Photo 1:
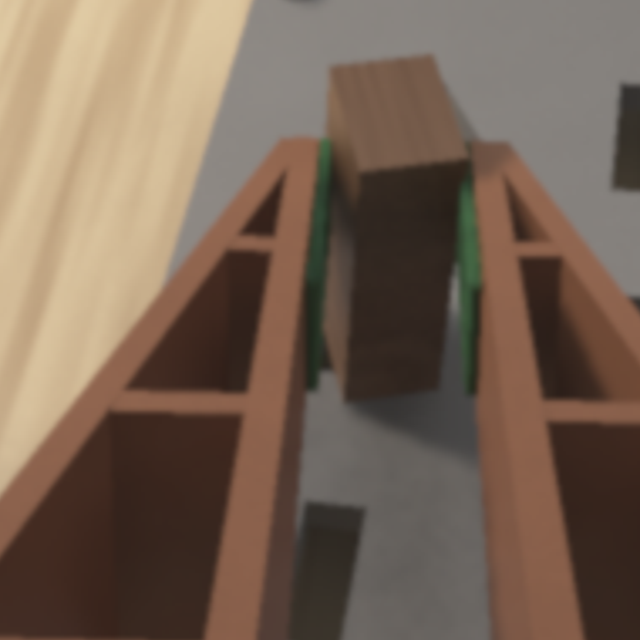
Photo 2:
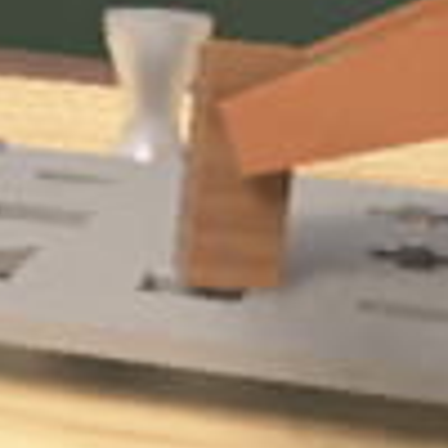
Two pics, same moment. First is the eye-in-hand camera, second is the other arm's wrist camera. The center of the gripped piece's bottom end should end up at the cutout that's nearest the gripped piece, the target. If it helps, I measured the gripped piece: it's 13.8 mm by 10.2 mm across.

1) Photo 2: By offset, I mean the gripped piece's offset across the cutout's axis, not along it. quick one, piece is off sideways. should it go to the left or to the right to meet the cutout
to the left
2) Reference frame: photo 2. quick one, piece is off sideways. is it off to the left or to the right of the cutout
to the right
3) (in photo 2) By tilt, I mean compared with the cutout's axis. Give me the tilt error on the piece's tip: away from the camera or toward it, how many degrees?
Toward the camera, 5°
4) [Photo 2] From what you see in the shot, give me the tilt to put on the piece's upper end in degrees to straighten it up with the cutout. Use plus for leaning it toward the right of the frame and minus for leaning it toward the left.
-2°
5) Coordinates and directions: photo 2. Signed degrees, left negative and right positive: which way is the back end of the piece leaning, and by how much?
+2°
